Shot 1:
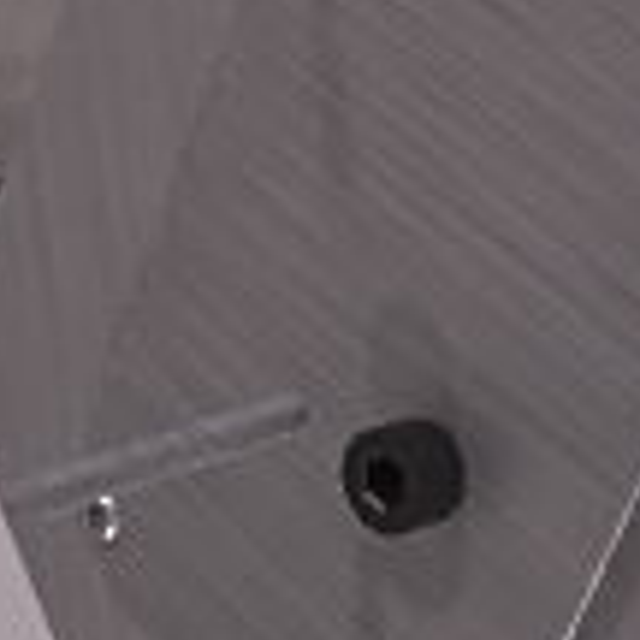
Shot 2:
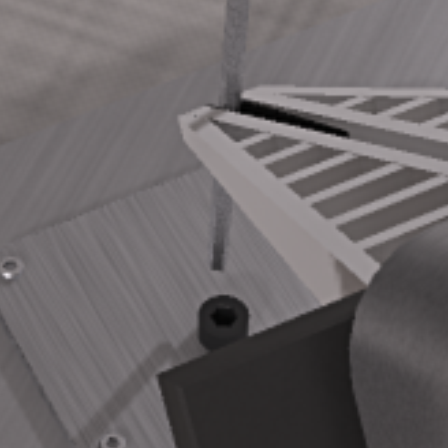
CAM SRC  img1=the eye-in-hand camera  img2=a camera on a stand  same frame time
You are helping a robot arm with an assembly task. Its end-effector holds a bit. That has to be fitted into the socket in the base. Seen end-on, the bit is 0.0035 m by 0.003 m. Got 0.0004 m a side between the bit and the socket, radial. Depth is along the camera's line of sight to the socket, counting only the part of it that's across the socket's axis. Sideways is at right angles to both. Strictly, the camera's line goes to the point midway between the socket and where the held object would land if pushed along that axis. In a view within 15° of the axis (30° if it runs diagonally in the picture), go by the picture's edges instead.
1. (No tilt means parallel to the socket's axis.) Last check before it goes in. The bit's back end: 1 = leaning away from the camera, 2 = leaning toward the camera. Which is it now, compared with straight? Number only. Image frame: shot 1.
2
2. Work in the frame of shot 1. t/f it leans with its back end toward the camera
true
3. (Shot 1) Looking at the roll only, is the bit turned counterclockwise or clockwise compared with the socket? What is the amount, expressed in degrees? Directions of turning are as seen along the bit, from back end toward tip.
Hard to tell from this view: somewhere between 21° clockwise and 11° counterclockwise. I'd look again from closer, or from another side.
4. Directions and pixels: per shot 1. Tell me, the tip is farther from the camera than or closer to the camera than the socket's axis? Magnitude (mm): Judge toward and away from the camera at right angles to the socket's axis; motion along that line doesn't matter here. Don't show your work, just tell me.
3 mm farther
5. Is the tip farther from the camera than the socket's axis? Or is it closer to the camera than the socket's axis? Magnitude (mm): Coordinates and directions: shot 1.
3 mm farther
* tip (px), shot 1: [295, 412]
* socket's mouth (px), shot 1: [382, 482]
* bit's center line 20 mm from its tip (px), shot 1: [126, 467]
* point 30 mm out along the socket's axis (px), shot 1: [116, 562]
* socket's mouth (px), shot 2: [223, 316]
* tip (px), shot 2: [216, 264]
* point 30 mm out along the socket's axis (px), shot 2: [228, 209]
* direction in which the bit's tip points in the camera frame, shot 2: [-0.06, 0.55, 0.83]
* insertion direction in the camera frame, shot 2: [-0.04, 0.59, 0.81]
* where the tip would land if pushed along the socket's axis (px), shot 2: [216, 278]
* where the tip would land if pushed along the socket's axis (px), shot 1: [330, 403]
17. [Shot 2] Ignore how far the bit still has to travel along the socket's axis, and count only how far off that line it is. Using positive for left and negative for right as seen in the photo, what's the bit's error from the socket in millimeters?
+2 mm
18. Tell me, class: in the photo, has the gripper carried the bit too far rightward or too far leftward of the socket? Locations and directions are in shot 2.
It has carried it too far leftward.
